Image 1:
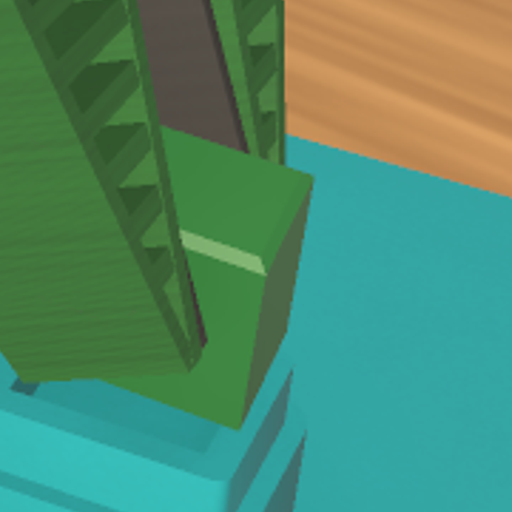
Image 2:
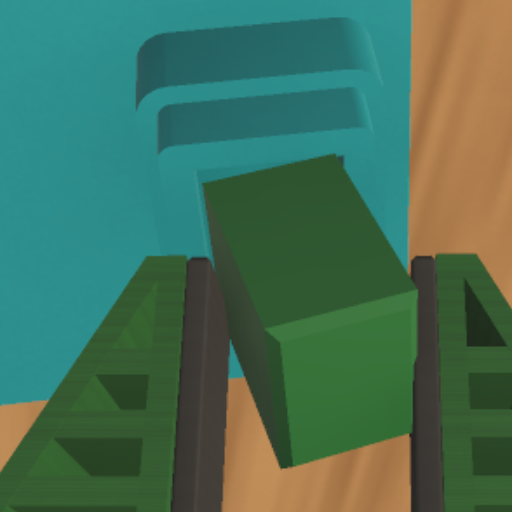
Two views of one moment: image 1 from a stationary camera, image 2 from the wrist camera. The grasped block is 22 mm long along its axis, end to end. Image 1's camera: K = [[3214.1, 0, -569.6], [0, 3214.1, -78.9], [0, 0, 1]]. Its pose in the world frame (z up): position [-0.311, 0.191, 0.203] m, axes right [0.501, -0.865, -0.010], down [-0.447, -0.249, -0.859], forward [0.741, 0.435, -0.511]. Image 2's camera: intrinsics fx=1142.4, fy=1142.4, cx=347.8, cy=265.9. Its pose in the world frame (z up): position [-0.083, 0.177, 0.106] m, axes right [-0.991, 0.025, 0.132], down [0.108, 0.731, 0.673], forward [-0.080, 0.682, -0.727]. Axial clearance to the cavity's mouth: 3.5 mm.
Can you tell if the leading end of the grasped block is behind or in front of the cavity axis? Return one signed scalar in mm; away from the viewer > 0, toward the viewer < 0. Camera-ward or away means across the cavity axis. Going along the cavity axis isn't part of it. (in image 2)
-3.3

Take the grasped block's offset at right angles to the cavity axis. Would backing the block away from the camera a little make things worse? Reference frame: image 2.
No

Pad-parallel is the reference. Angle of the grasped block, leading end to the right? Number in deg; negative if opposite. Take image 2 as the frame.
-20

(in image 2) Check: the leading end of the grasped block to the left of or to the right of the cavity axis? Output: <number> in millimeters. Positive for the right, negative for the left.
-0.1

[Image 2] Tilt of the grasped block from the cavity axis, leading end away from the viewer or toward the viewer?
away

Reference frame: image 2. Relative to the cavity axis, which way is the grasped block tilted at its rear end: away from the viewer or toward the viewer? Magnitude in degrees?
3° toward

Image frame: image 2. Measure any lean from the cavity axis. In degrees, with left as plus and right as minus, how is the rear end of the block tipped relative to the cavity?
-12°

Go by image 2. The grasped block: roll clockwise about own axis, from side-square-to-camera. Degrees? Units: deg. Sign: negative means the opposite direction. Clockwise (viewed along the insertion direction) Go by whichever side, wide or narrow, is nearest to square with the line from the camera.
16

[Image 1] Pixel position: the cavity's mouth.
[132, 376]

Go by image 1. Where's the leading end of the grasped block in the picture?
[173, 355]

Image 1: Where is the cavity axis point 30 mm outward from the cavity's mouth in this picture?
[169, 96]

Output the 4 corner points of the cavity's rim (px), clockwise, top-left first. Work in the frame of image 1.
[65, 304], [255, 364], [204, 454], [9, 389]

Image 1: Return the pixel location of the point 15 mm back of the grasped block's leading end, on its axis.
[189, 241]

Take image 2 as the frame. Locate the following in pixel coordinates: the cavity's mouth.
[275, 234]

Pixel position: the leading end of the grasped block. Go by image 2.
[273, 233]

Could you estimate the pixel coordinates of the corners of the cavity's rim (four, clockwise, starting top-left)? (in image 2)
[193, 170], [343, 155], [348, 291], [213, 306]

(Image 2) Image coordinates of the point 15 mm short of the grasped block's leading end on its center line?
[323, 335]

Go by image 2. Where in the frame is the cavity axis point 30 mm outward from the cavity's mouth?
[307, 481]

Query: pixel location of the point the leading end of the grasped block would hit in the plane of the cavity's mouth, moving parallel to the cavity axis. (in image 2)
[270, 209]

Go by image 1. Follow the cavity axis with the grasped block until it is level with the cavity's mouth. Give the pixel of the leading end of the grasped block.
[169, 386]

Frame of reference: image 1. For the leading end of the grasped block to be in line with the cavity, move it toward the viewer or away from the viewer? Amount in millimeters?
0.6 mm away

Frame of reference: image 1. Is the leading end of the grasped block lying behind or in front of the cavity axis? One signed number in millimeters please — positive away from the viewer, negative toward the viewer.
-0.6

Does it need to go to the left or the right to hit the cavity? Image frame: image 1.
left

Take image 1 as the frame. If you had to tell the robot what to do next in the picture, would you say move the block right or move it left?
I'd say move it left.
